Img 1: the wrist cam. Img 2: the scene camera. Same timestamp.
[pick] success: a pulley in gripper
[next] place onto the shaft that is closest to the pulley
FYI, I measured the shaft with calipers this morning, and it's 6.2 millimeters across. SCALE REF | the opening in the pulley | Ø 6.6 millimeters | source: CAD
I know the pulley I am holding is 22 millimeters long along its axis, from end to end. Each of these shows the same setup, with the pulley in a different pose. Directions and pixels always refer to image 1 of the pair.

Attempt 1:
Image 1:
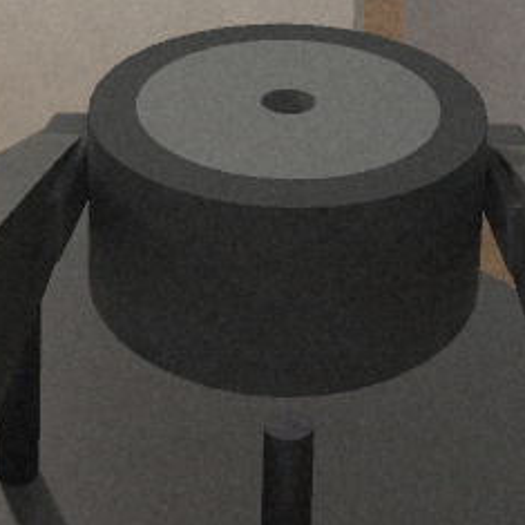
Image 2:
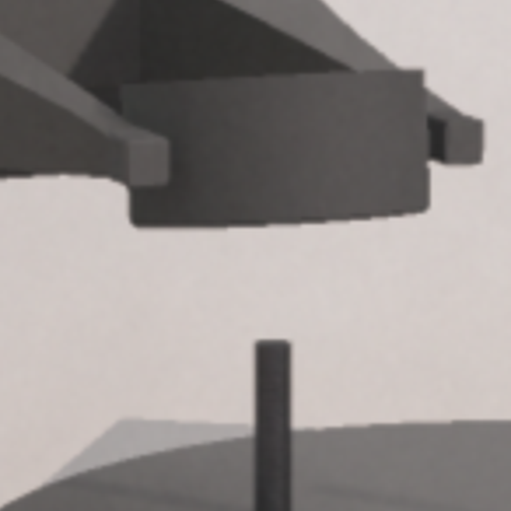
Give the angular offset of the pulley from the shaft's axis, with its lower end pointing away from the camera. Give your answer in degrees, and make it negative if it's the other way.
7

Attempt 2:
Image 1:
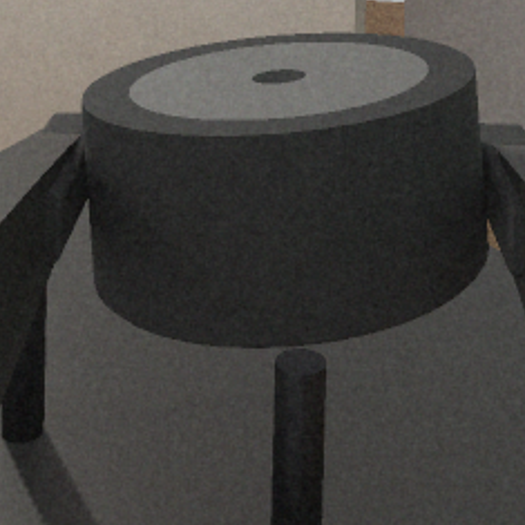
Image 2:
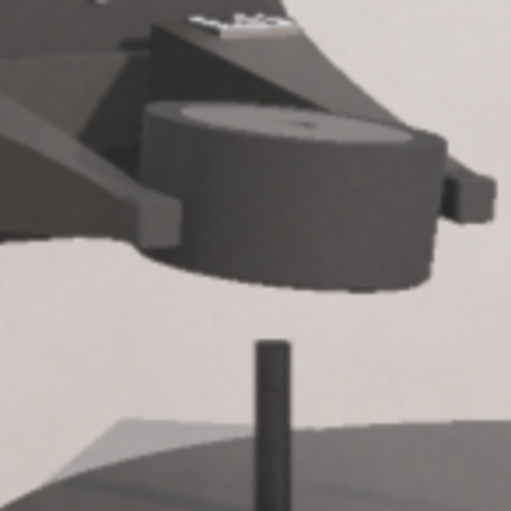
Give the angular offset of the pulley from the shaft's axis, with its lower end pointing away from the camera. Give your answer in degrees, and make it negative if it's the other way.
-2

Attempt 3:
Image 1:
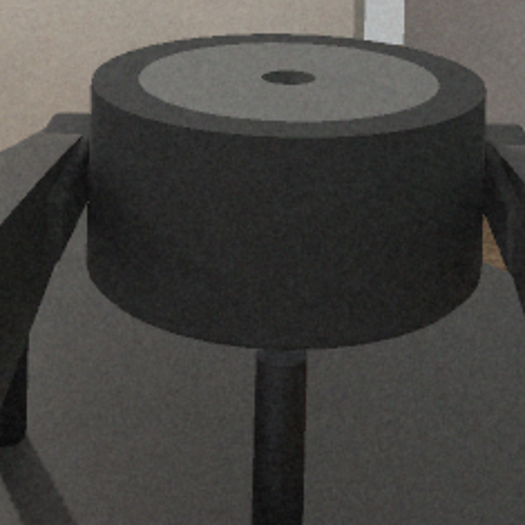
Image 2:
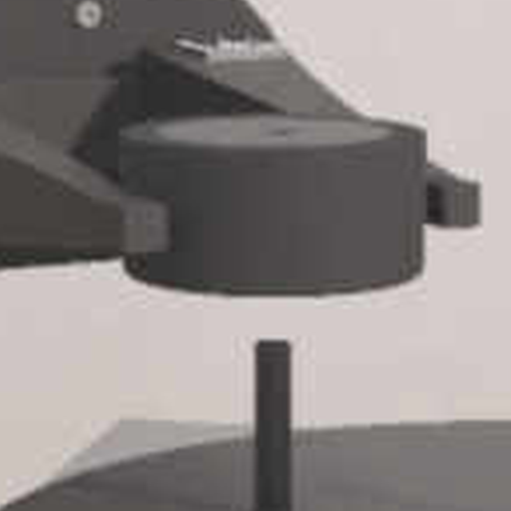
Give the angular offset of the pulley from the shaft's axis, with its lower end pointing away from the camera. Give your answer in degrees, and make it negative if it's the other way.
0

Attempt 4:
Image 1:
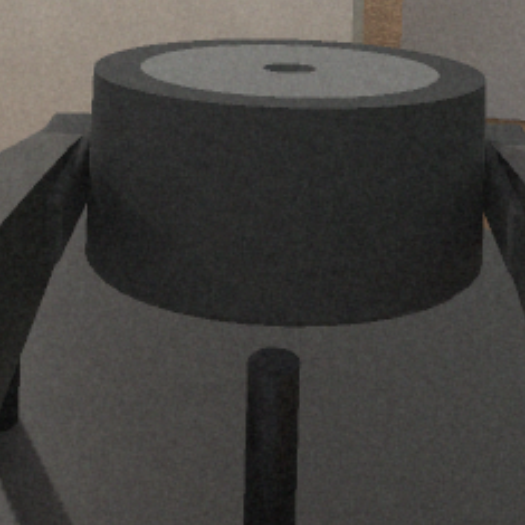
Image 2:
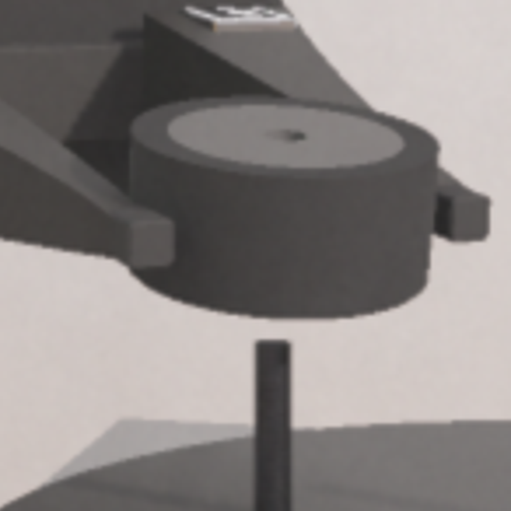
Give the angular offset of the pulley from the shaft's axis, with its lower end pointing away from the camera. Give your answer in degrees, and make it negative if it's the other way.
-9

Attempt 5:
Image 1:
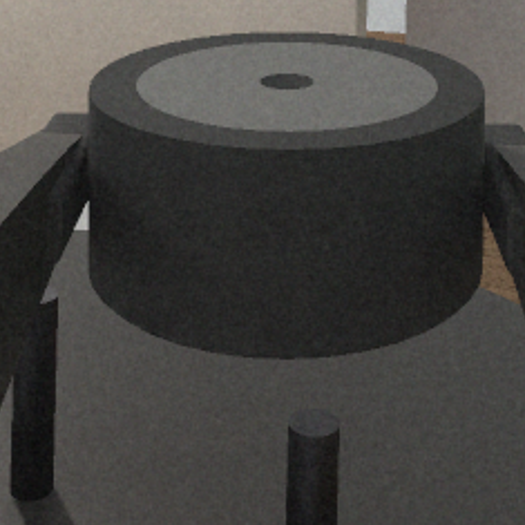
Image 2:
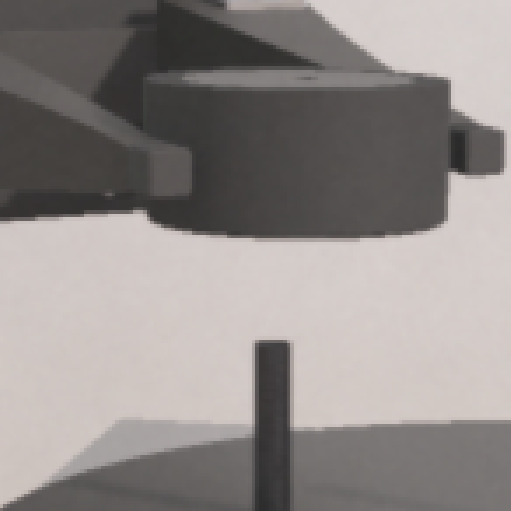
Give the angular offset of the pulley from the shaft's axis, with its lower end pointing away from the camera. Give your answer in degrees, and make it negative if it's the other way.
1

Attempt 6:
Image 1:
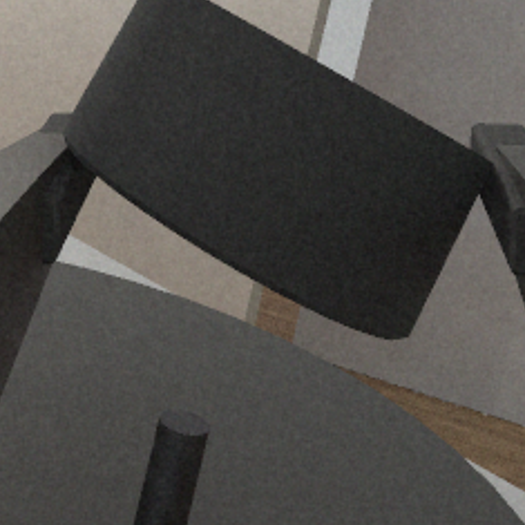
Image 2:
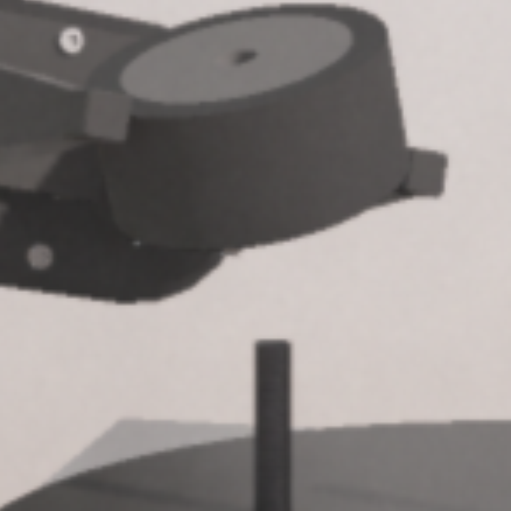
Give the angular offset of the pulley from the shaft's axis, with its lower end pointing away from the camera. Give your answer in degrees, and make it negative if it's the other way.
-8
